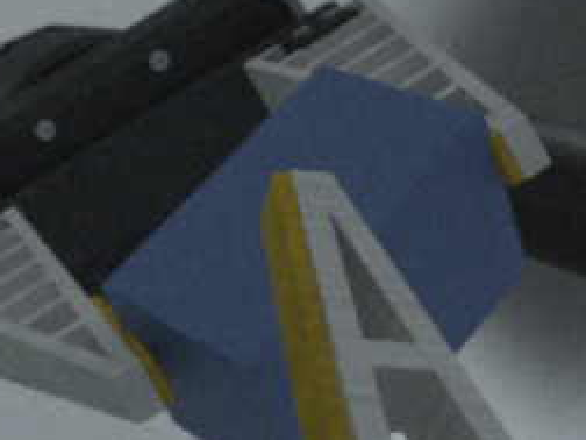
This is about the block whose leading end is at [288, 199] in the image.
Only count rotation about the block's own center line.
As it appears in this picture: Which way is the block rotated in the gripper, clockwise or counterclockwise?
counterclockwise
